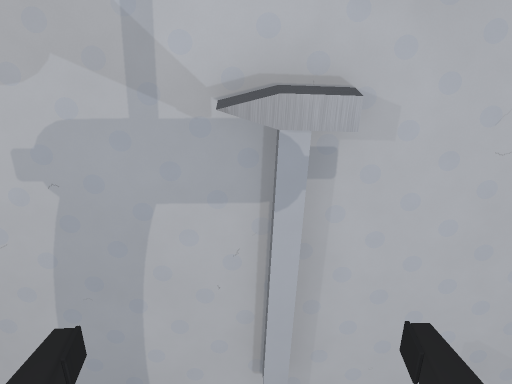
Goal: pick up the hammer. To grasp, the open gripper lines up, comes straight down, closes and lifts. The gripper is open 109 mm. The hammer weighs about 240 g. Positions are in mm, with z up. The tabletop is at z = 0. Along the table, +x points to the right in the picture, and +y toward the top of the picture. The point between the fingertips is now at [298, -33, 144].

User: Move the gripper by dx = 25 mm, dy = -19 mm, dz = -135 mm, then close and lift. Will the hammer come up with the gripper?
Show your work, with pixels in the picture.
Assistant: Open fingertips: [198, 206] and [371, 204]
Their height above the table: 9 mm
Way in: clear.
The fingers overlap it by 6 mm from their tips.
Width at the pads: 18 mm
Once gripped, the pads press on it head-on.
Weight: about 240 g
Center of mass: [297, 135], 46 mm horizontally from the middle of where it's gripped
The pads can hold that.
Answer: Yes

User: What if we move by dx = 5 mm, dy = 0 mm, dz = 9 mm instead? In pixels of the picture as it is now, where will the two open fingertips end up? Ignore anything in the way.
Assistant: [89, 360] and [424, 355]

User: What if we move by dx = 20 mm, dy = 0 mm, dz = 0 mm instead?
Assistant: [142, 339] and [458, 334]
